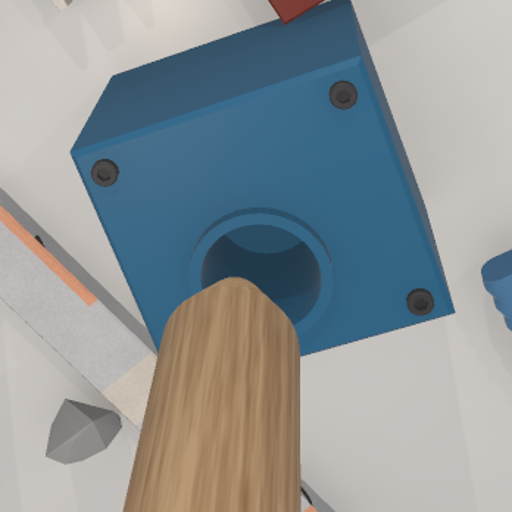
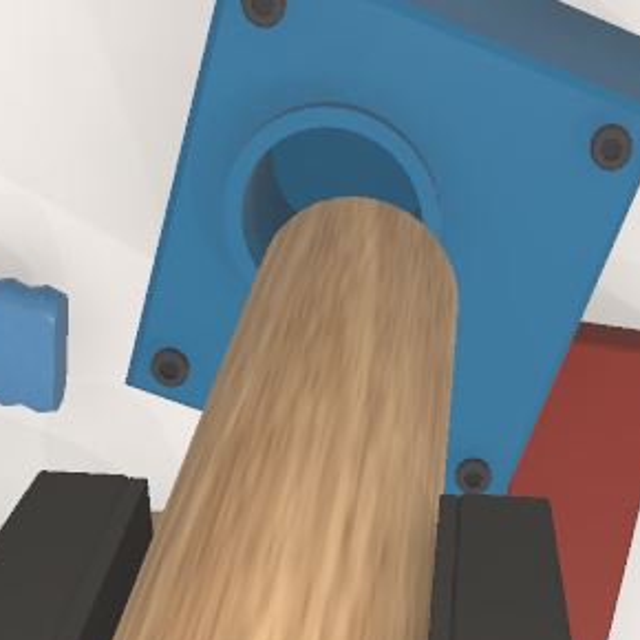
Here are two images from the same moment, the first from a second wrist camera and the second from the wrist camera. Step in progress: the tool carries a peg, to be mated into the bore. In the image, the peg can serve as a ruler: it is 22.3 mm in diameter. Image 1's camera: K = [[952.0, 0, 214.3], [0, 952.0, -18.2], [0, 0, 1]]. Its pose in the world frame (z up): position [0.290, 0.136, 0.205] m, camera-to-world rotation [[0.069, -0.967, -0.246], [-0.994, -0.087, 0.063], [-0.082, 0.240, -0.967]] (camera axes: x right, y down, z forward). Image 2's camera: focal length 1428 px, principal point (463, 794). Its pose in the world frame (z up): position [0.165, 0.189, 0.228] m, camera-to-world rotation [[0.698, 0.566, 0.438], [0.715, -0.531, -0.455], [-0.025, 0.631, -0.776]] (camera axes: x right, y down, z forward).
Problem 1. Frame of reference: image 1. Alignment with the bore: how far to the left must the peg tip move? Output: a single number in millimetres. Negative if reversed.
-4.2
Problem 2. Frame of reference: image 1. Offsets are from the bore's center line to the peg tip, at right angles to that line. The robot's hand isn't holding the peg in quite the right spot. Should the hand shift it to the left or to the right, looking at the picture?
It should shift it to the right.
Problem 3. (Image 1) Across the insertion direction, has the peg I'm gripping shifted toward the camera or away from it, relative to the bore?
It has shifted toward the camera.
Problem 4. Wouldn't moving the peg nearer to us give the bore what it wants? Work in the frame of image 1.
No
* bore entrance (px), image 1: (260, 279)
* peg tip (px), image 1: (235, 302)
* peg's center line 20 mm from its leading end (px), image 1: (227, 375)
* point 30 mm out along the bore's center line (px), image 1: (254, 381)
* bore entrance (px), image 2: (332, 224)
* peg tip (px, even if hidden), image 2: (367, 259)
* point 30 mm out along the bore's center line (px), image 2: (305, 311)
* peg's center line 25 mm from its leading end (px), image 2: (348, 341)
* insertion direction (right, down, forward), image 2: [0.03, -0.63, 0.78]
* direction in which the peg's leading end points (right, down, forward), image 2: [0.03, -0.63, 0.78]
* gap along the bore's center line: 14.2 mm
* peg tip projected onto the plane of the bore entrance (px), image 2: (375, 221)
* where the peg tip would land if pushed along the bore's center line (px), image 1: (239, 259)
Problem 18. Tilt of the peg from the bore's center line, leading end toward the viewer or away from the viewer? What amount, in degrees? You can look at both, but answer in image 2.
0 degrees
